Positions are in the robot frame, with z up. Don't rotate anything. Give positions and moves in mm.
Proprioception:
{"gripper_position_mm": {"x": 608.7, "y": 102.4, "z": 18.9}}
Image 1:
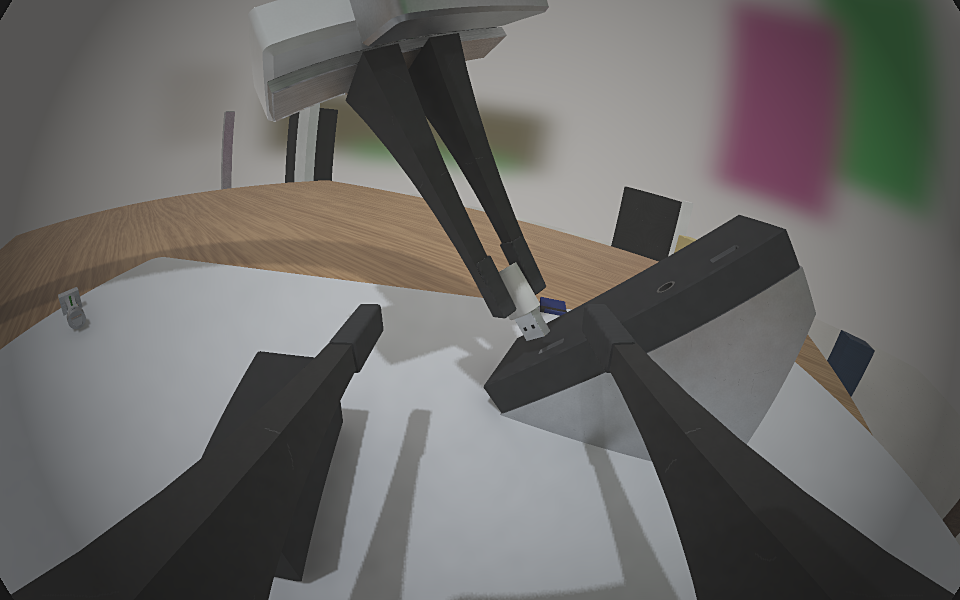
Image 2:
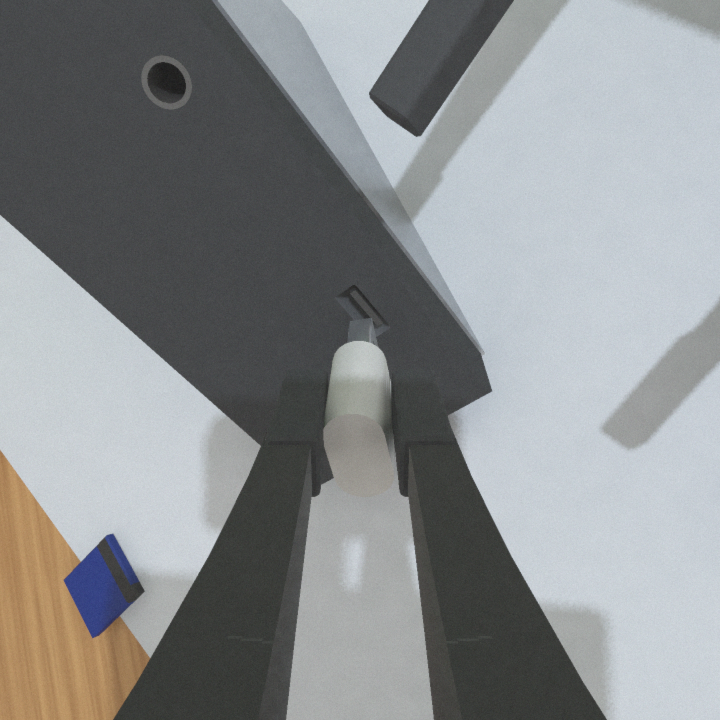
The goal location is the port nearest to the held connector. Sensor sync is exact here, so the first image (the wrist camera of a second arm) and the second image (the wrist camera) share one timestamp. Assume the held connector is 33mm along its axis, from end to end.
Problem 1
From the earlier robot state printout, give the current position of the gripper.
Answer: {"x": 608.7, "y": 102.4, "z": 18.9}
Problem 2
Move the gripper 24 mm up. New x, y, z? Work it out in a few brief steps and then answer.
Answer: Now at {"x": 608.7, "y": 102.4, "z": 18.9}
Move by {"x": 0.0, "y": 0.0, "z": 24.0}
x: 608.7 + 0.0 = 608.7
y: 102.4 + 0.0 = 102.4
z: 18.9 + 24.0 = 42.9
Answer: {"x": 608.7, "y": 102.4, "z": 42.9}
